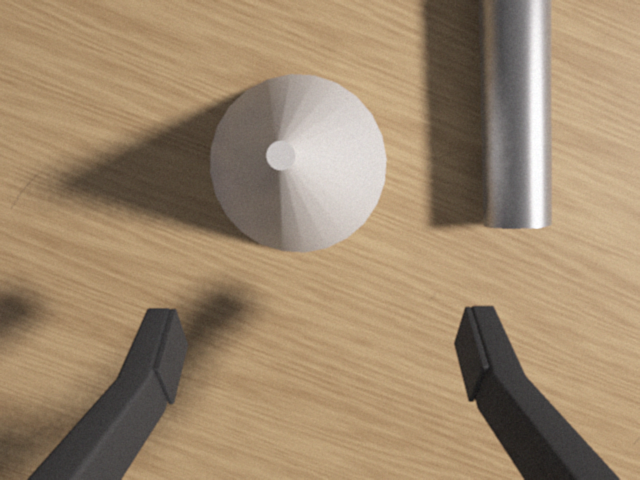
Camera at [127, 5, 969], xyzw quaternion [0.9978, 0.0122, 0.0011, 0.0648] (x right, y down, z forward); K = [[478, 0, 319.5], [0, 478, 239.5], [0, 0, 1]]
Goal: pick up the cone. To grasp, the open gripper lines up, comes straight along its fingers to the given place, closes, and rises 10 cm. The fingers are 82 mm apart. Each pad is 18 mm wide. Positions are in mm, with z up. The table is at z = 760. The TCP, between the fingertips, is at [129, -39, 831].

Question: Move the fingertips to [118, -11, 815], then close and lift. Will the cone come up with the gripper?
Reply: No

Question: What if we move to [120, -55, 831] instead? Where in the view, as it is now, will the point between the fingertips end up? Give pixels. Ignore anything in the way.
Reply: [288, 376]

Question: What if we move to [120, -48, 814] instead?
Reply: [294, 337]

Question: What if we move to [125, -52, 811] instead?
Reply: [308, 345]

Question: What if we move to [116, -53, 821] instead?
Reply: [278, 358]
